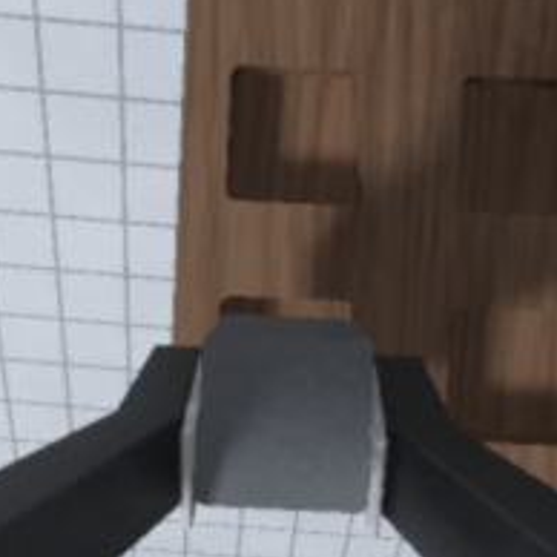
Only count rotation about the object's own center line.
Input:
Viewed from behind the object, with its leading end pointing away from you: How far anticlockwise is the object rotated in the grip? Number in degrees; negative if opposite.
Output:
0.0
